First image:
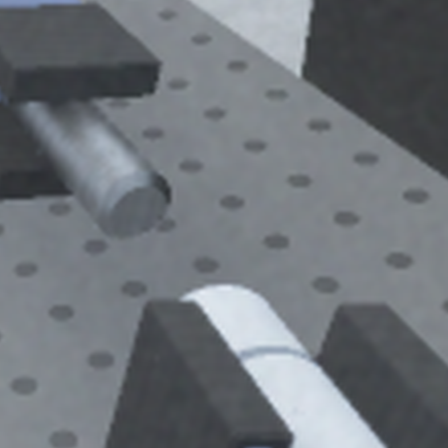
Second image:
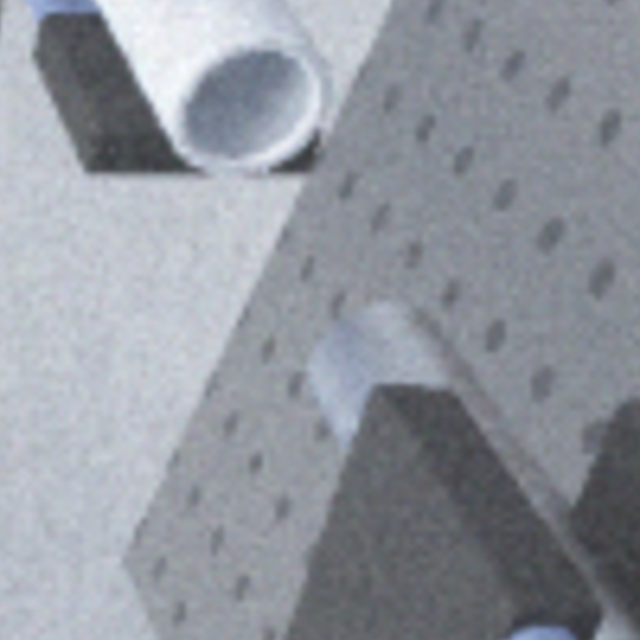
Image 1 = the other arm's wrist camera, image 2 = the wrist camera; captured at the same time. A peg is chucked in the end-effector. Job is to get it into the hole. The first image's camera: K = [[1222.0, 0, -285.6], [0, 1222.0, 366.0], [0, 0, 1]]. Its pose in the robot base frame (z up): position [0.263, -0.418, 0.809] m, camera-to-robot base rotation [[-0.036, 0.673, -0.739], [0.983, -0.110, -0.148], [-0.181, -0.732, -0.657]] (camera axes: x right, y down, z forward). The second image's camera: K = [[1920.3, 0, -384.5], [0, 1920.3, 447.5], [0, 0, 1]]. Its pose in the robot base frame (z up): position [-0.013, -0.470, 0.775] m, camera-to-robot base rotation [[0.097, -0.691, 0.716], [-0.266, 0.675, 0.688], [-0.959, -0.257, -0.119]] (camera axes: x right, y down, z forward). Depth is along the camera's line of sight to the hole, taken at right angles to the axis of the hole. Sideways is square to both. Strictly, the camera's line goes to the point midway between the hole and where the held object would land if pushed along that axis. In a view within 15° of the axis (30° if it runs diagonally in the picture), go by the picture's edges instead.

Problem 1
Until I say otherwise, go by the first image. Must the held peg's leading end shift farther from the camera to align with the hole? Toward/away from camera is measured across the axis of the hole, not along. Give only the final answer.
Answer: No
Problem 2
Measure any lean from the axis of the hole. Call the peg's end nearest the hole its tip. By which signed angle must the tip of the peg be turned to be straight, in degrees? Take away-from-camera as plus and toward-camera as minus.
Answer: -7°
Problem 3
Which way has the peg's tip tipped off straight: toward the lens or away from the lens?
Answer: Away from the lens, by 7°.
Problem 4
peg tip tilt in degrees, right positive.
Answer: 2
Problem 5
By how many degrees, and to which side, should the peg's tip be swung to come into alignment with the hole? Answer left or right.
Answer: 2 degrees, left
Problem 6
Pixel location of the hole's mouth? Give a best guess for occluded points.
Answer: (207,339)
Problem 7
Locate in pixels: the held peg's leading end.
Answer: (137,211)
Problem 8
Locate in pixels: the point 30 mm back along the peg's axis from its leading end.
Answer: (60,119)
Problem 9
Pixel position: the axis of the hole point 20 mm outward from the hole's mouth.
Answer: (152,260)
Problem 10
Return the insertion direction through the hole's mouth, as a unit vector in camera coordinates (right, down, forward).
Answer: [0.04, 0.55, -0.83]
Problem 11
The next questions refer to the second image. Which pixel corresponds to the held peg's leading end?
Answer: (372,354)
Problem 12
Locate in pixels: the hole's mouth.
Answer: (251,108)
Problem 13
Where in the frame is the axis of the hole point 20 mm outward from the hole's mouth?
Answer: (322,224)
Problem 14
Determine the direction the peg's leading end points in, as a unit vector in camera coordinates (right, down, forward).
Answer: [0.00, -0.55, 0.83]
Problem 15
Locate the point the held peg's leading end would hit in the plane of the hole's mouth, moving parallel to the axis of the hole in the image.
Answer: (242,135)
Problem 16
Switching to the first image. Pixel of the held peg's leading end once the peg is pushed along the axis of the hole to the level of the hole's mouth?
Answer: (232,339)
